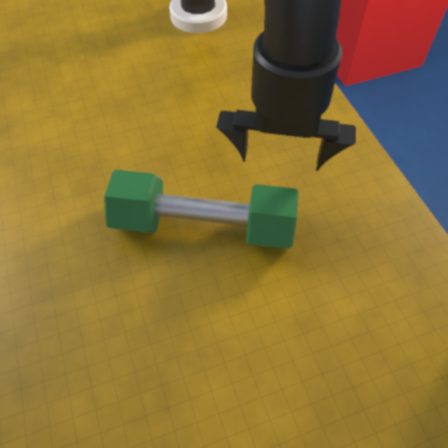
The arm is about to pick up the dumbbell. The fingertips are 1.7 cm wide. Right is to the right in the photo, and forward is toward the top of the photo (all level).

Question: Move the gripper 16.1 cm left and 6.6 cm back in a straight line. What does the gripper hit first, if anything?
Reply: Nothing
